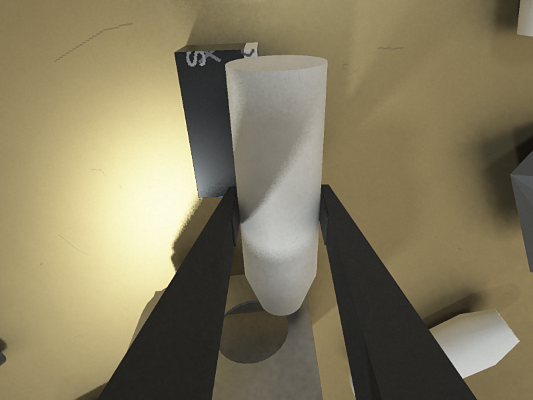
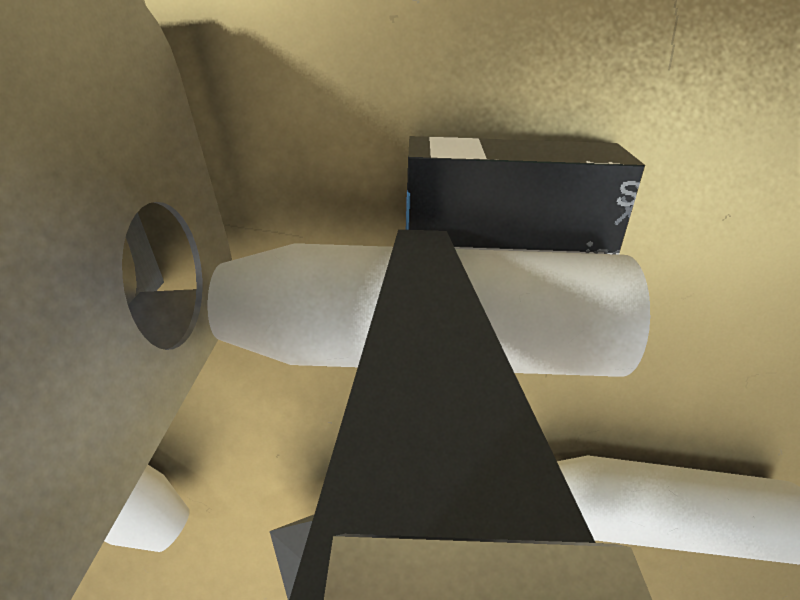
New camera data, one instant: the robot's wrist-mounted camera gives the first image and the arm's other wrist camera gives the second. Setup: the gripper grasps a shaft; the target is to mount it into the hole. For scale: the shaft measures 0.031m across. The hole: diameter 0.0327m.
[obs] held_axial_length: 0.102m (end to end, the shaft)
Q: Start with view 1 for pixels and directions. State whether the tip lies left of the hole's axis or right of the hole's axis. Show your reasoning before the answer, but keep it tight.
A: Tip at (281, 298), hole at (251, 329)
Gap along the axis ≈ 4.7 mm
Pushed straight in, it lands at (282, 305)
Its miss has a component of 34.7 px right
Scale that way ≈ 2.2 px/mm
Offset = 34.7 / 2.2 = 15.8 mm
=> Right

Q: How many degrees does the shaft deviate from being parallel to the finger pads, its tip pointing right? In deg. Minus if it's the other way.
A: 0

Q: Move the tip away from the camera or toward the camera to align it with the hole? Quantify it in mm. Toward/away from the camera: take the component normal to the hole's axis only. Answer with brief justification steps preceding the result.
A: View 1: tip at (281, 298), hole at (251, 329)
View 2: tip at (222, 301), hole at (168, 276)
Let g be the gap along the axis, d the offset away from view 1's camera, and s the offset to the right in view 1
s ≈ 15.8 mm
In view 1 it looks 8.9 mm out along the axis: 0.63 g + 0.78 d - 0.06 s = 8.9
In view 2 it looks 12.1 mm out along the axis: 0.88 g + 0.38 d + 0.29 s = 12.1
Solving: g = 4.7 mm, d = 8.8 mm
=> Toward, 8.8 mm

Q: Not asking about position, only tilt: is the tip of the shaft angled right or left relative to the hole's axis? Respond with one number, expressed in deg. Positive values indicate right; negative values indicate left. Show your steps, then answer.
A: Tip at (281, 298)
50 mm back along its center line: (279, 206)
If it were straight, that would be at (265, 208)
The difference has a component of 13.6 px right
At about 2.6 px/mm, that's 13.6 / 2.6 = 5.2 mm
Its back end leans asin(5.2 / 50) = 6° that way, so its tip points left
=> -6
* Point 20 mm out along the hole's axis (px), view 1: (243, 297)
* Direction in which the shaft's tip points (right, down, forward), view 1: [0.04, 0.86, 0.51]
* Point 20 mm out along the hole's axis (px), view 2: (255, 271)
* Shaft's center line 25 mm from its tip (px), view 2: (320, 304)
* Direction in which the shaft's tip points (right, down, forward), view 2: [-1.00, -0.03, 0.00]
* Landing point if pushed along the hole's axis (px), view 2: (204, 302)
